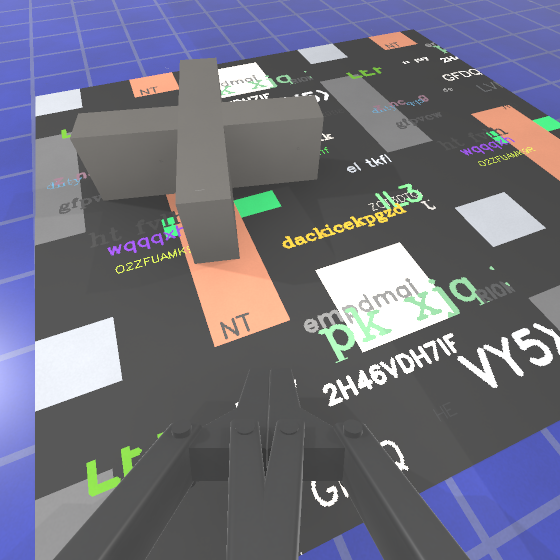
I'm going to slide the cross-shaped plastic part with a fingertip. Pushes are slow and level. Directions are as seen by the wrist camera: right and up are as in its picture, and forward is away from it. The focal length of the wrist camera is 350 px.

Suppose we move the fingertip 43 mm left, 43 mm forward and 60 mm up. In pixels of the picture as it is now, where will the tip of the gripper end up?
(175, 218)

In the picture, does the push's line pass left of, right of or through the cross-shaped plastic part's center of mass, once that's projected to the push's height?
Left of it

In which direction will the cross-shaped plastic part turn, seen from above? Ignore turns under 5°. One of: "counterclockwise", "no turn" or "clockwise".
clockwise
